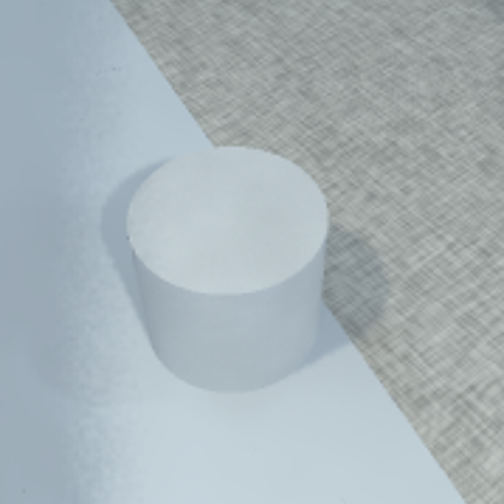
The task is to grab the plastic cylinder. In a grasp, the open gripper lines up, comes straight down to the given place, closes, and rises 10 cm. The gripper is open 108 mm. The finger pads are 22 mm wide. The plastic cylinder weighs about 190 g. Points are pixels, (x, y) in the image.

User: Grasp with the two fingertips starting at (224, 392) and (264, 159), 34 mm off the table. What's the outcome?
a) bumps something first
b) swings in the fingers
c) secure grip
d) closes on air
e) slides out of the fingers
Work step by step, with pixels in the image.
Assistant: Way in: clear.
The fingers overlap it by 26 mm from their tips.
Width at the pads: 66 mm
Once gripped, the pads press on it head-on.
Weight: about 190 g
Center of mass: (230, 271), 6 mm horizontally from the middle of where it's gripped
The pads can hold that.
Answer: c
